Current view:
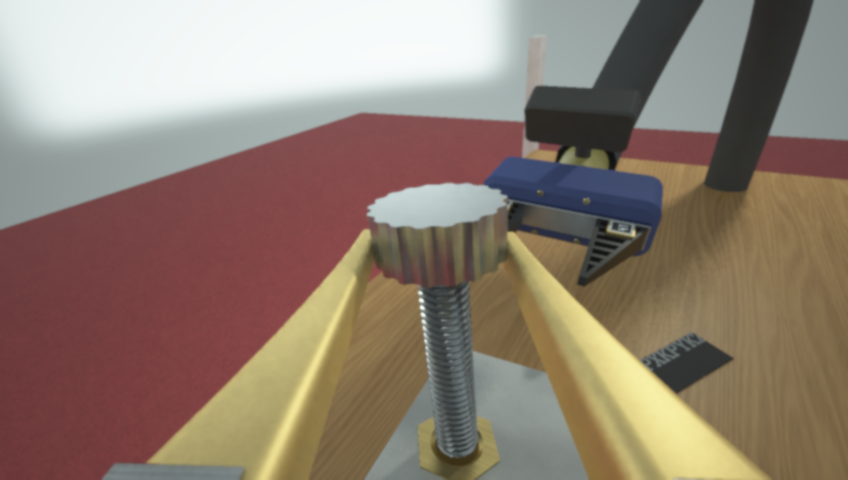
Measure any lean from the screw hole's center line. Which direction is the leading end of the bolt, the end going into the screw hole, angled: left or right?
right
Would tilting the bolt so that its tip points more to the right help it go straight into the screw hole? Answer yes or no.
no
